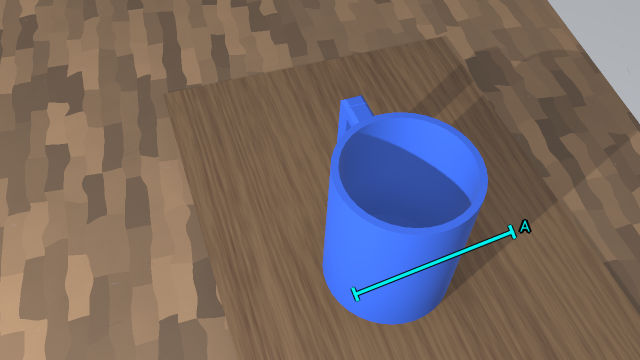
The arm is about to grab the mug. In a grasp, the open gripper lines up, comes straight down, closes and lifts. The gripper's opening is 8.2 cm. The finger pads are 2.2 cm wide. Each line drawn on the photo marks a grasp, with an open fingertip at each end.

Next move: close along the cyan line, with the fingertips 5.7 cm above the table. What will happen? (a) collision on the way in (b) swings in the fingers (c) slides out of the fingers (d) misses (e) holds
c
